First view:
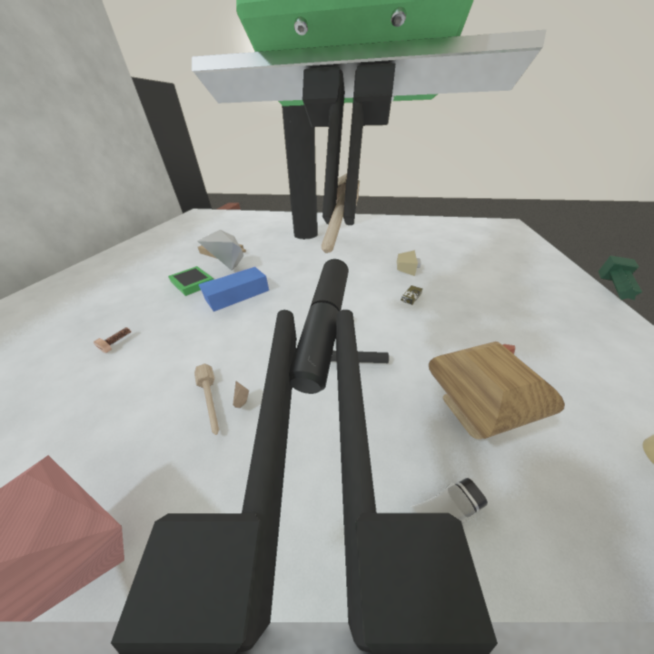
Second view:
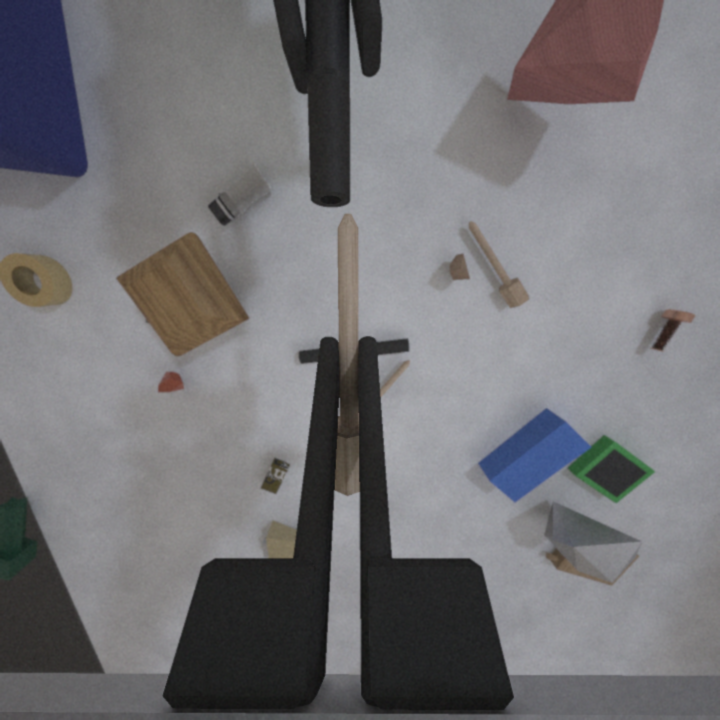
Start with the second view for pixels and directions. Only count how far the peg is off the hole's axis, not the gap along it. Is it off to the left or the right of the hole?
right
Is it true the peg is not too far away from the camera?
Yes
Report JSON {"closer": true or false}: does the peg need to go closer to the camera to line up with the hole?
{"closer": false}
